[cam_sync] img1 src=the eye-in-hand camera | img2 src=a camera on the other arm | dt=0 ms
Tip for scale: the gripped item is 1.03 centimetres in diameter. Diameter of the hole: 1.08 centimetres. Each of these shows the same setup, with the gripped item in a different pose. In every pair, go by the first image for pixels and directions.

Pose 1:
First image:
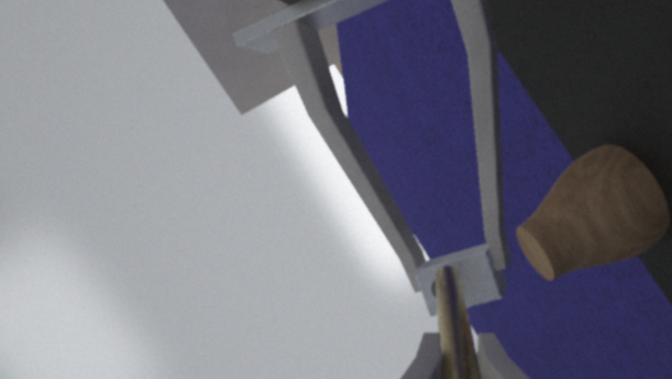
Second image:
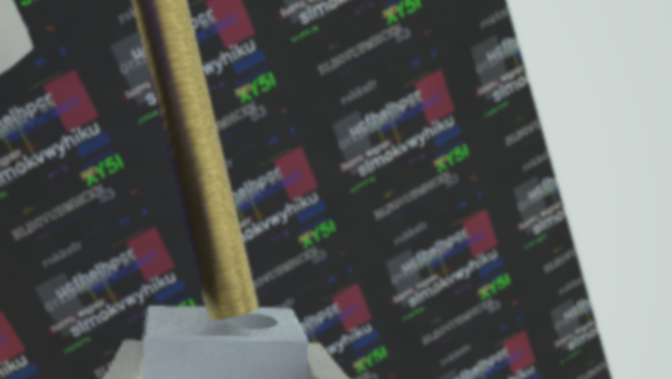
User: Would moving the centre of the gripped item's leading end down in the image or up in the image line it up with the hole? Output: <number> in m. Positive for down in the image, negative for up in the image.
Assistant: +0.0060
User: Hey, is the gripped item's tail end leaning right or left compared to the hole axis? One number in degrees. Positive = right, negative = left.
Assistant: +15
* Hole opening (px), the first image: (443, 289)
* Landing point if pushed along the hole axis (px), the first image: (449, 275)

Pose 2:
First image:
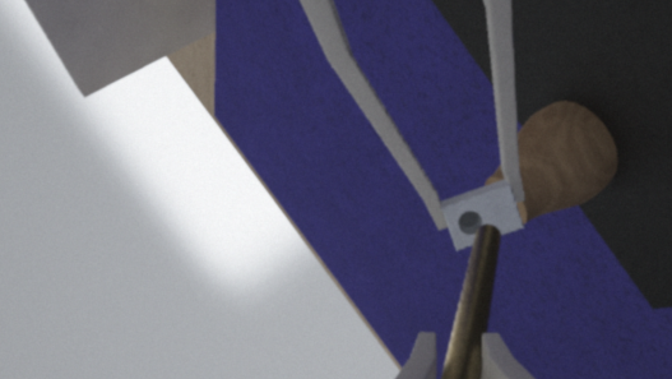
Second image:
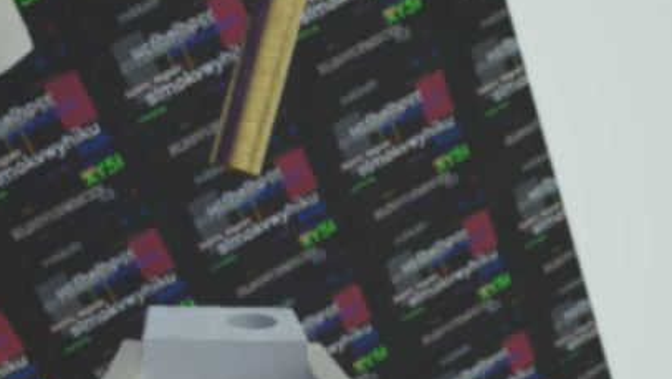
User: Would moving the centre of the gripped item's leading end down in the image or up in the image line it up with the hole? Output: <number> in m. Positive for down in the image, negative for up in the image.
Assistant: +0.0009
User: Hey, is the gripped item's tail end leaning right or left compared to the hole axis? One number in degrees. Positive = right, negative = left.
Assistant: -10
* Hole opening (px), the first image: (470, 223)
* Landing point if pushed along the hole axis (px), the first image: (480, 221)

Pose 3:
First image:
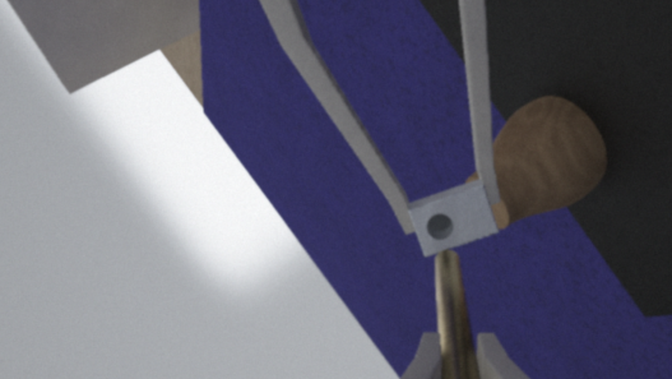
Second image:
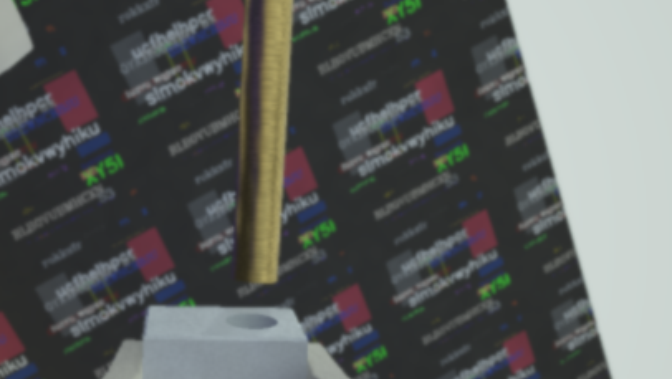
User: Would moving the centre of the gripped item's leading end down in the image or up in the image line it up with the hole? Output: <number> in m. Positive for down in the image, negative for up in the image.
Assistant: -0.0132
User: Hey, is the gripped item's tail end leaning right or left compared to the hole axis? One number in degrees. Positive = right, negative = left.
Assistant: 0
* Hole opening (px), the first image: (440, 226)
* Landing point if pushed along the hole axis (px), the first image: (446, 258)

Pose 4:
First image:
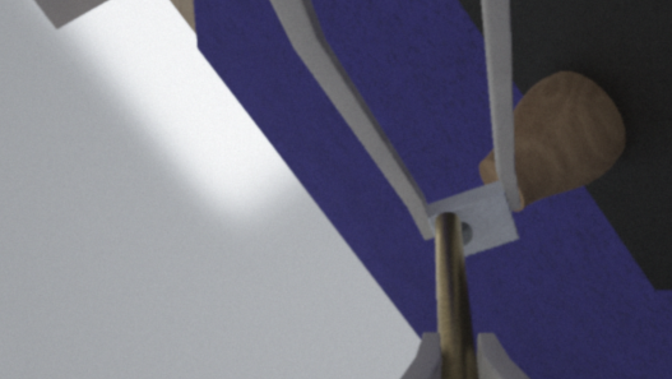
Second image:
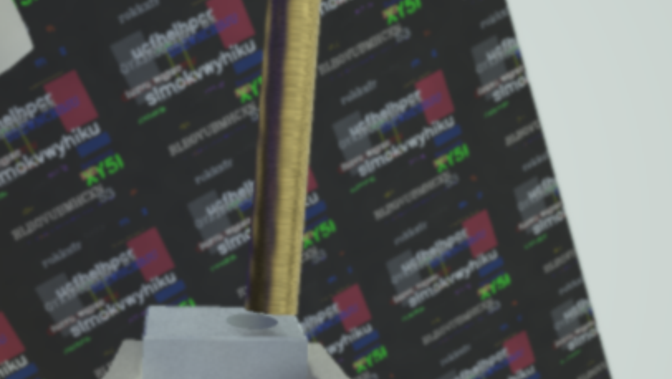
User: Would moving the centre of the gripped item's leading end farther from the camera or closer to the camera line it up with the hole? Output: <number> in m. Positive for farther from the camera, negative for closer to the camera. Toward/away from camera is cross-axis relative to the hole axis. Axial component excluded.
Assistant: +0.0067
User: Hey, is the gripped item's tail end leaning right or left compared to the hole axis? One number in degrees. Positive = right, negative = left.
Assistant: -1
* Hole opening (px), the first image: (459, 234)
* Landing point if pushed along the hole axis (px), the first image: (447, 219)

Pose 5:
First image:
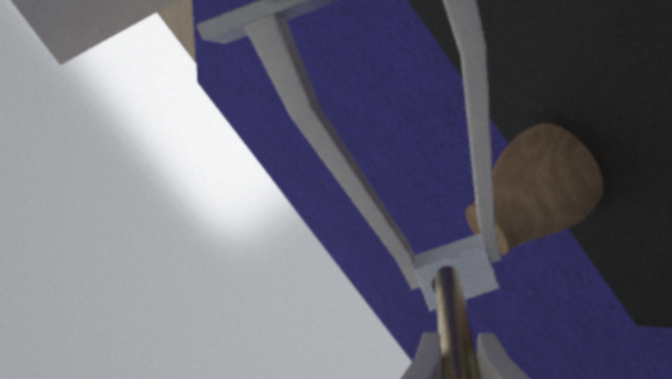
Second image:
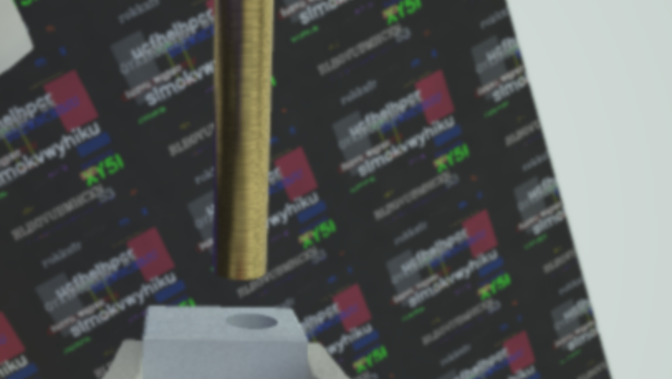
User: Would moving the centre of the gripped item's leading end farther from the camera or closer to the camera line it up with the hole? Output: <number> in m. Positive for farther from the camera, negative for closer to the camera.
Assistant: +0.0078
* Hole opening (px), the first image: (444, 284)
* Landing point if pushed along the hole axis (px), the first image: (446, 267)
